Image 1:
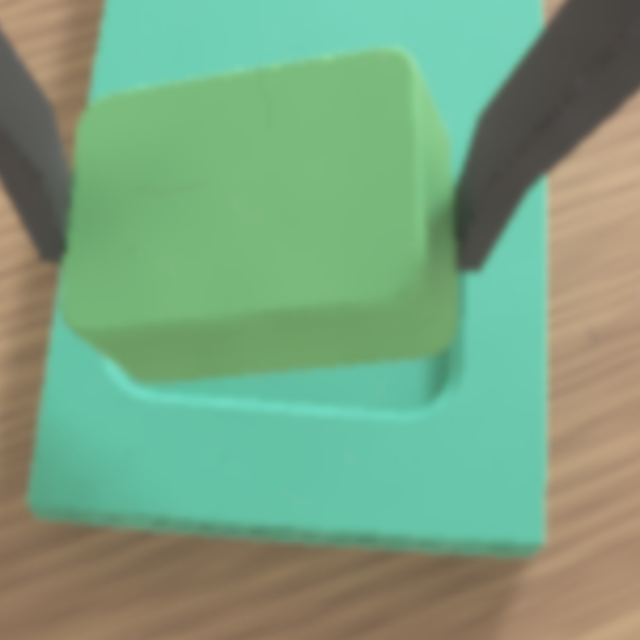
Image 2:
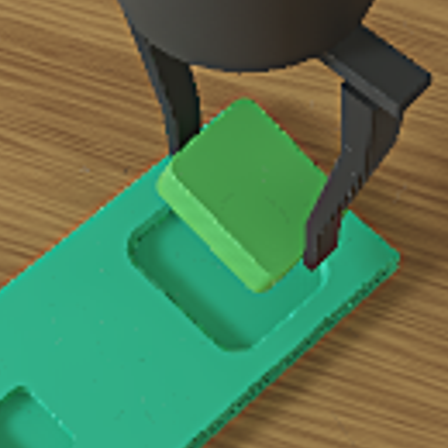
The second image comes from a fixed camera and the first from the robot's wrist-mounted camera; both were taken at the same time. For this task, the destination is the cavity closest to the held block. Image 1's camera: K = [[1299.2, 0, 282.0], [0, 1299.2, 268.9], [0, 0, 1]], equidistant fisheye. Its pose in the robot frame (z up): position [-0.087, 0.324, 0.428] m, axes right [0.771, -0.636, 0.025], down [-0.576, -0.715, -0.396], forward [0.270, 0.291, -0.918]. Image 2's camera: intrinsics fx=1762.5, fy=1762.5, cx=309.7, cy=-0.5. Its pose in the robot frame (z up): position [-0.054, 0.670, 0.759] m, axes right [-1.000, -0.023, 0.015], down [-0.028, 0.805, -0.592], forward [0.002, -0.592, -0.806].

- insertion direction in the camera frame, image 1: [-0.02, 0.40, 0.92]
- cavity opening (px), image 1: [288, 276]
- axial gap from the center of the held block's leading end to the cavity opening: 28.1 mm
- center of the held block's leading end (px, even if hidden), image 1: [287, 252]
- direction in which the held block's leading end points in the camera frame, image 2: [-0.26, 0.37, 0.89]
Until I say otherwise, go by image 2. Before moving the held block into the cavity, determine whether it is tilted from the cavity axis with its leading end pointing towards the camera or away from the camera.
away
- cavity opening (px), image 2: [227, 259]
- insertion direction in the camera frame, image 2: [-0.01, 0.59, 0.81]
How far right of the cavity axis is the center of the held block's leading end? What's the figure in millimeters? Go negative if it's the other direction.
6.4
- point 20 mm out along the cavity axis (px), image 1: [292, 226]
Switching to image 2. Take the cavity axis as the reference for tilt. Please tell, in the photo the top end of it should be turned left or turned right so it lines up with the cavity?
left
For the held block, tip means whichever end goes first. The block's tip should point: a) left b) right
b
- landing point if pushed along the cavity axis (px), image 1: [282, 320]
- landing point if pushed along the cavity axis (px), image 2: [245, 245]
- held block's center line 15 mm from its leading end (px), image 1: [253, 209]
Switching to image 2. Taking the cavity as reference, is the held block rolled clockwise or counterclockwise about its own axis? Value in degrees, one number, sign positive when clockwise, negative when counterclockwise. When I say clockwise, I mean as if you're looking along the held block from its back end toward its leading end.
-3
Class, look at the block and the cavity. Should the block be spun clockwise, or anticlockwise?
clockwise
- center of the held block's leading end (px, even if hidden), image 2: [244, 204]
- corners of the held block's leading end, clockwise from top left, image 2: [152, 186], [230, 115], [334, 222], [258, 296]
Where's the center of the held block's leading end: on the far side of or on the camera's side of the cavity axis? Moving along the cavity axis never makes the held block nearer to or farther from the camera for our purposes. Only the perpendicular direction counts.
far side
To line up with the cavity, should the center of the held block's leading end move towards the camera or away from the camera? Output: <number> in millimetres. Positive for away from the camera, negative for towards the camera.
-5.1
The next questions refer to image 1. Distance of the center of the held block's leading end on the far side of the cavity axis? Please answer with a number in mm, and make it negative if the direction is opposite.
-8.2
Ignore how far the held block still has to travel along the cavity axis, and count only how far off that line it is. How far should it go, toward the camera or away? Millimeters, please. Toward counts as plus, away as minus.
-8.2 mm
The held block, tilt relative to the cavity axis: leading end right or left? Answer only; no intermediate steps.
right
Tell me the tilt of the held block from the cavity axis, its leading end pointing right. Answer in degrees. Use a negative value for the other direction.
20
